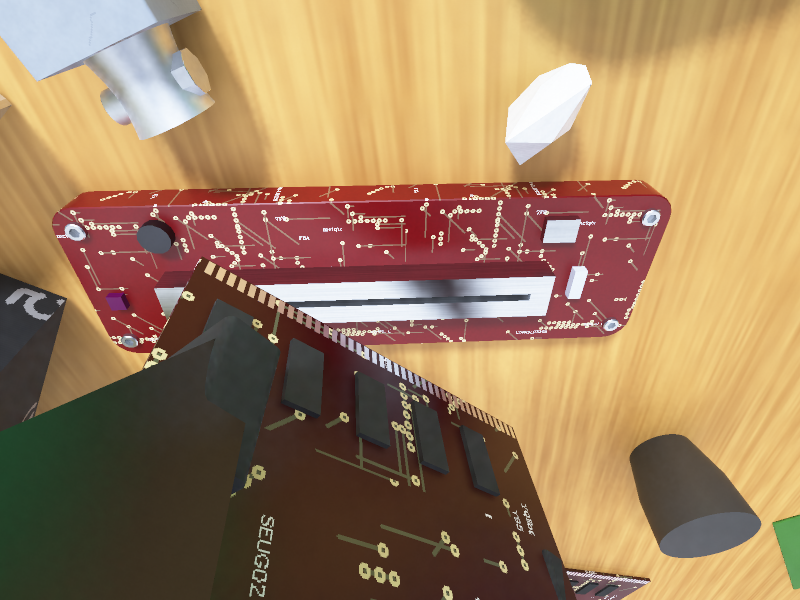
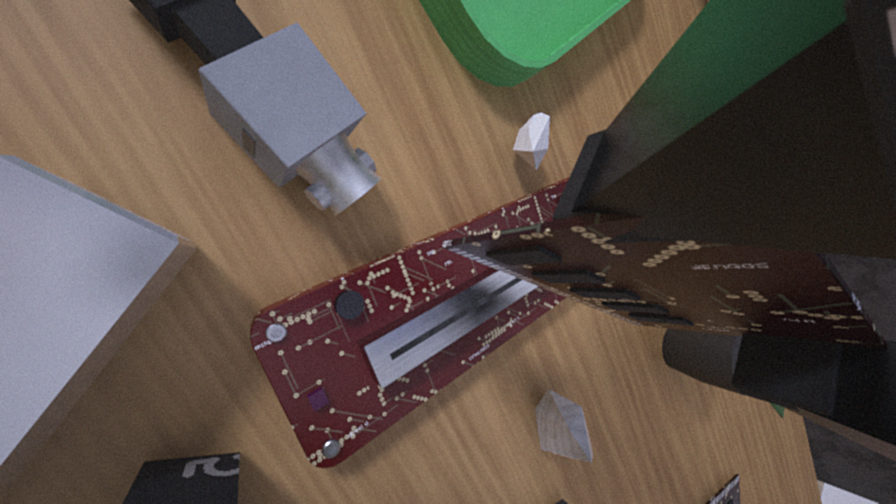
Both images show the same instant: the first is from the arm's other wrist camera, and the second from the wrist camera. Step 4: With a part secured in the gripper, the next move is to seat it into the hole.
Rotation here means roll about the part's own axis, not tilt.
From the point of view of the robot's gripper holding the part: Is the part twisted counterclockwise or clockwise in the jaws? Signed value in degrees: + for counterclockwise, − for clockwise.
12
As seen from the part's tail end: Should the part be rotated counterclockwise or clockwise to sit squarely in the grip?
clockwise
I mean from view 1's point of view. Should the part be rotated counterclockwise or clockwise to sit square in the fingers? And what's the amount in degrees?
clockwise, 12°
